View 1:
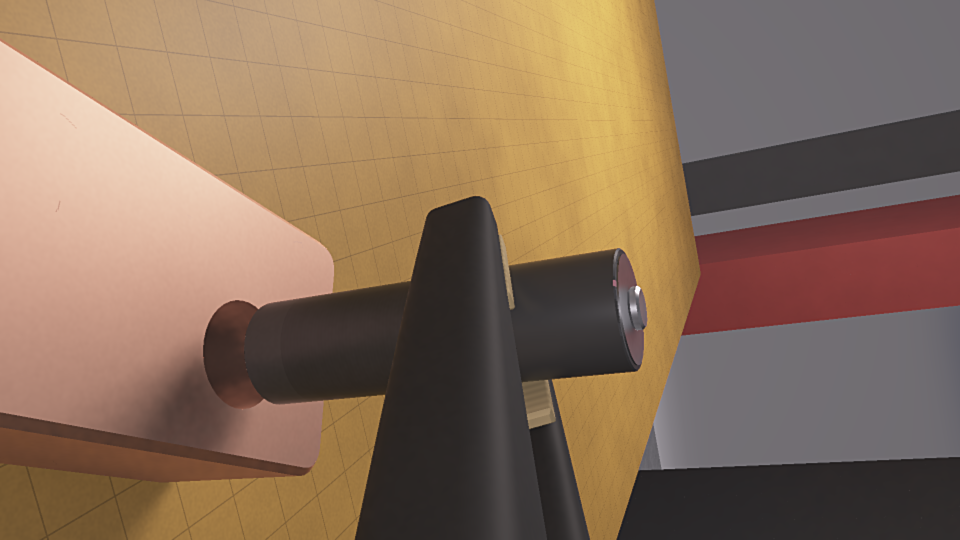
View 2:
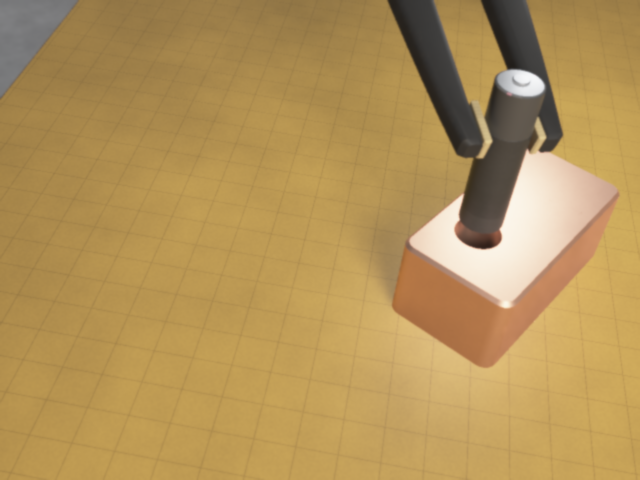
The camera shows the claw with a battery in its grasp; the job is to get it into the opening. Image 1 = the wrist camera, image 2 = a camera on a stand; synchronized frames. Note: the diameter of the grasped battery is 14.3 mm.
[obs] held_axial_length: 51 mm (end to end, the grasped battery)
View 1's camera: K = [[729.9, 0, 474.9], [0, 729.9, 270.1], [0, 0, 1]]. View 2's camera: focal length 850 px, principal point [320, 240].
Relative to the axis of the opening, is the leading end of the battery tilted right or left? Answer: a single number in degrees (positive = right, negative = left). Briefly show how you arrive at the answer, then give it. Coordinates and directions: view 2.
Leading end at [480, 219]
50 mm back along its center line: [520, 82]
If it were straight, that would be at [520, 82]
The difference has a component of 0.0 px right
At about 3.72 px/mm, that's 0.0 / 3.72 = 0.0 mm
Its back end leans asin(0.0 / 50) = 0° that way
Answer: 0
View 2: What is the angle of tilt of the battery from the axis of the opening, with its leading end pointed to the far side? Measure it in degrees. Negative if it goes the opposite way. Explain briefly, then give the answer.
Leading end at [480, 219]
50 mm back along its center line: [520, 82]
If it were straight, that would be at [520, 82]
The difference has a component of 0.0 px to the near side
At about 1.89 px/mm, that's 0.0 / 1.89 = 0.0 mm
Its back end leans asin(0.0 / 50) = 0° that way
Answer: 0
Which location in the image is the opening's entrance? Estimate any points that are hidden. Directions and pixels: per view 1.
[242, 354]
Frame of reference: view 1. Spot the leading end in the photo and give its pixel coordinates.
[276, 353]
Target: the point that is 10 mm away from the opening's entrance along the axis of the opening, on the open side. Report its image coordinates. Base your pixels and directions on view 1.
[300, 346]
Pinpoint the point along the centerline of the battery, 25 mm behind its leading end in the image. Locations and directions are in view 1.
[436, 333]
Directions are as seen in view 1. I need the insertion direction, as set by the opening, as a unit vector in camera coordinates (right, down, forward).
[-0.92, 0.14, 0.37]
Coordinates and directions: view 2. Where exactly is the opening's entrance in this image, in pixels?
[478, 232]
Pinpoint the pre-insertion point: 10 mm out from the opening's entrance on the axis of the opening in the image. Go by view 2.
[485, 209]
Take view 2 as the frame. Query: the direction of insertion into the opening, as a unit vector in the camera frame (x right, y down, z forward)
[-0.09, 0.73, 0.68]
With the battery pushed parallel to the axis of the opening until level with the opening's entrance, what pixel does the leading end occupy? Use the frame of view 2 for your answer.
[476, 232]
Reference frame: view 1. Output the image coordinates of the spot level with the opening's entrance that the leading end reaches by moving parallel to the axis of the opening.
[243, 357]
